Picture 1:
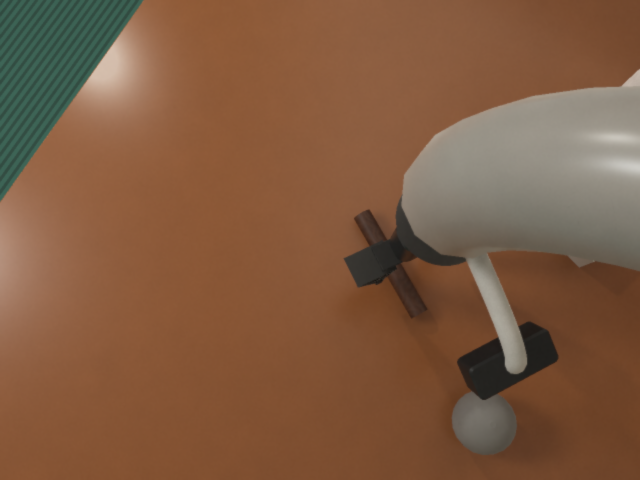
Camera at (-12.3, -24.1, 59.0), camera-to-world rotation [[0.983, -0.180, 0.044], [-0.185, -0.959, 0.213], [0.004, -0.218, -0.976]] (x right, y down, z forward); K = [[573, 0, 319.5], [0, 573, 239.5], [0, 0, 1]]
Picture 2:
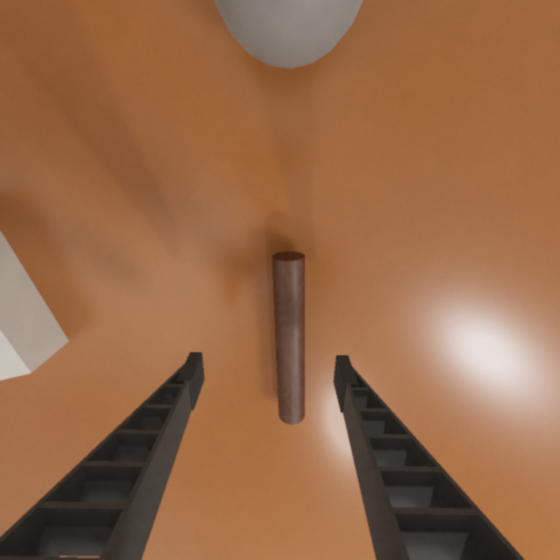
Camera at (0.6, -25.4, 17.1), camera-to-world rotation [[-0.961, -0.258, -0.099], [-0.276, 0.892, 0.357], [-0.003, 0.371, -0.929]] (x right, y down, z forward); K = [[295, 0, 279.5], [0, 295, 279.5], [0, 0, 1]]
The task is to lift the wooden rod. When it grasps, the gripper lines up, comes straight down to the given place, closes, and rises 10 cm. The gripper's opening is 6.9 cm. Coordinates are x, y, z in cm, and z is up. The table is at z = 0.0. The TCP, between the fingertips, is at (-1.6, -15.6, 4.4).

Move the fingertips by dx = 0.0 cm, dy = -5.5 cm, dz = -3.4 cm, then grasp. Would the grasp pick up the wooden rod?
Yes.

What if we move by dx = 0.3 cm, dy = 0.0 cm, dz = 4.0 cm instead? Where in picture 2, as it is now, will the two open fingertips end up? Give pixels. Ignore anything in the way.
(173, 427) and (344, 430)

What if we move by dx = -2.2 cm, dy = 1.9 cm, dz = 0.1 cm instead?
(236, 403) and (360, 405)
